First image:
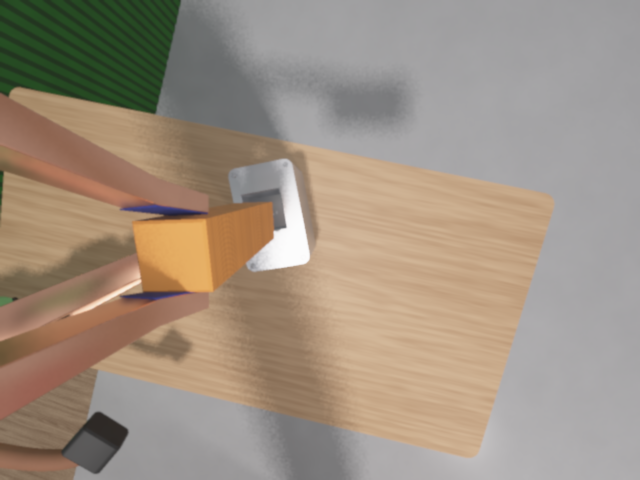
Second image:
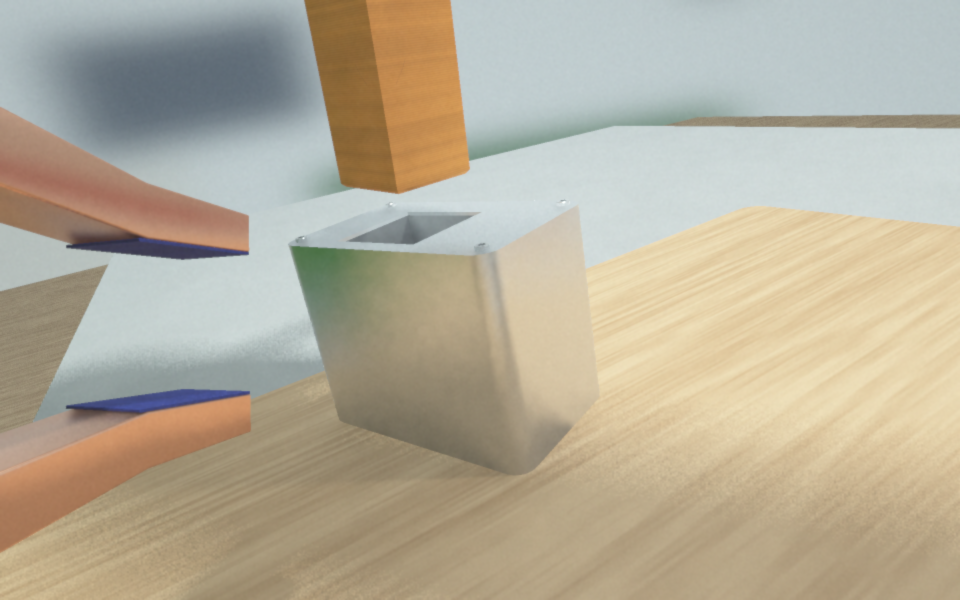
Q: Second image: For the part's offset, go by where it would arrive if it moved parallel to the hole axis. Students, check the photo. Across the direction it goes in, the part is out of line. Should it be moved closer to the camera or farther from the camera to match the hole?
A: Farther
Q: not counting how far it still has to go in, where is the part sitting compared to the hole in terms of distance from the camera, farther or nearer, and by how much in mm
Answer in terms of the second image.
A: nearer, 7.1 mm
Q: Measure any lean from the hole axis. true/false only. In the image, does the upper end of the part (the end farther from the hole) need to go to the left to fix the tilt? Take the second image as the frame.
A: true
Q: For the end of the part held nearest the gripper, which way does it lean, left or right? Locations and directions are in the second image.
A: right
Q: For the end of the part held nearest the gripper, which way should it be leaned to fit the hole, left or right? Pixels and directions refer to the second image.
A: left
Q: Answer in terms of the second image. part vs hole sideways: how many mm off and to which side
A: 1.8 mm, right
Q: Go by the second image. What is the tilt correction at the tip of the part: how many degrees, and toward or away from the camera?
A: 2.8° toward the camera
